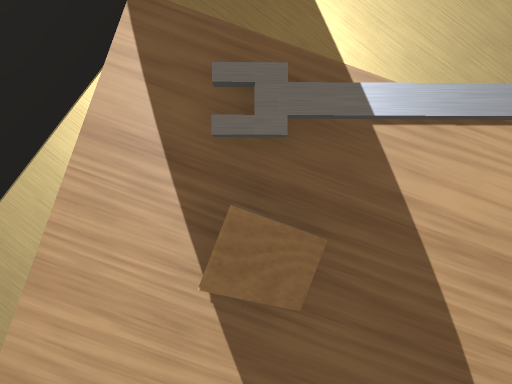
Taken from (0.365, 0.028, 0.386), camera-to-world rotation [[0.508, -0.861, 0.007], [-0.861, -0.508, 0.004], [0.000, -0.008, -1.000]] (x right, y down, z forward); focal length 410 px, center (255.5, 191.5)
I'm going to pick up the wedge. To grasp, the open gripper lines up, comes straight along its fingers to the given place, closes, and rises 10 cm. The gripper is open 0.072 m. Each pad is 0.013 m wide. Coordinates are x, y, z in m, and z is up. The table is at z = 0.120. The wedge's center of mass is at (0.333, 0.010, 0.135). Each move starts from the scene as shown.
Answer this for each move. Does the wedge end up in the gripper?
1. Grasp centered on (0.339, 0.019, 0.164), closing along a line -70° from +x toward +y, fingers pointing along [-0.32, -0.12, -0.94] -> No
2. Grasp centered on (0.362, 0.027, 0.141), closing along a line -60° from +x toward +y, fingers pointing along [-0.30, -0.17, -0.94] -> No
